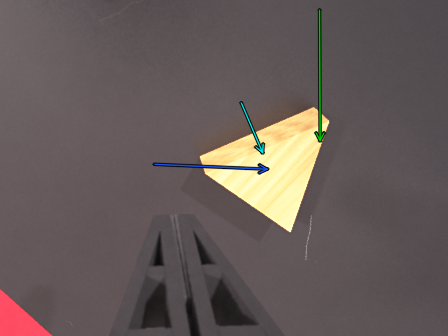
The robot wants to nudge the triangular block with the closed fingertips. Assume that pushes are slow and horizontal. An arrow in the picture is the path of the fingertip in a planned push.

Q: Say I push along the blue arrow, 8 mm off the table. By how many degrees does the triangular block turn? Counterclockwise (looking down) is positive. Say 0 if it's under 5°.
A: 0

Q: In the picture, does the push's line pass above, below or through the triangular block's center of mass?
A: Through it

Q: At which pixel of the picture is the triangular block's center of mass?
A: (269, 168)

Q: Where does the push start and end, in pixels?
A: From (154, 164) to (267, 169)
